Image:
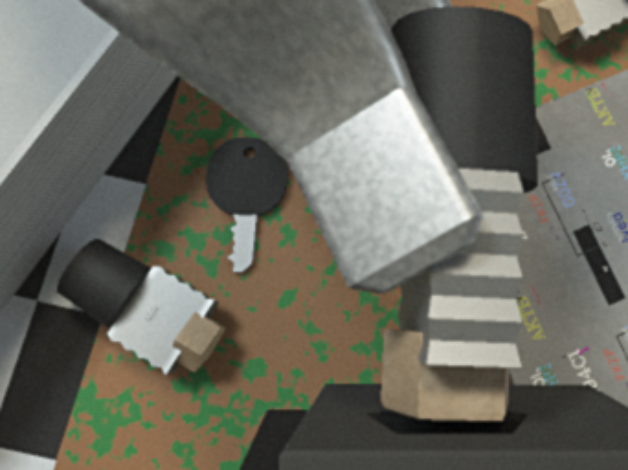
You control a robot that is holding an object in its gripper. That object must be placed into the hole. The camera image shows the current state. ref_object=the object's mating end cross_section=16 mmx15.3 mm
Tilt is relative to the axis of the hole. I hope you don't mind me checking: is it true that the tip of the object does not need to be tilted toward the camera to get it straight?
Yes

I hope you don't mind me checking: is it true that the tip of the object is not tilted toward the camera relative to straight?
No

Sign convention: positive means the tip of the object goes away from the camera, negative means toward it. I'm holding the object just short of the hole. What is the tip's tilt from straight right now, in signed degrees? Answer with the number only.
-3

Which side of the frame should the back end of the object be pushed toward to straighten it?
Left

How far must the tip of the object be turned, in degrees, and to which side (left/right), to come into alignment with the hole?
2 degrees, right

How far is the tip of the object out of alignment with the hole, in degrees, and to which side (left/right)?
2 degrees, left

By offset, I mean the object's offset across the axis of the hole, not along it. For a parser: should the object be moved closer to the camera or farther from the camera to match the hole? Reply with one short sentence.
It should be moved farther from the camera.
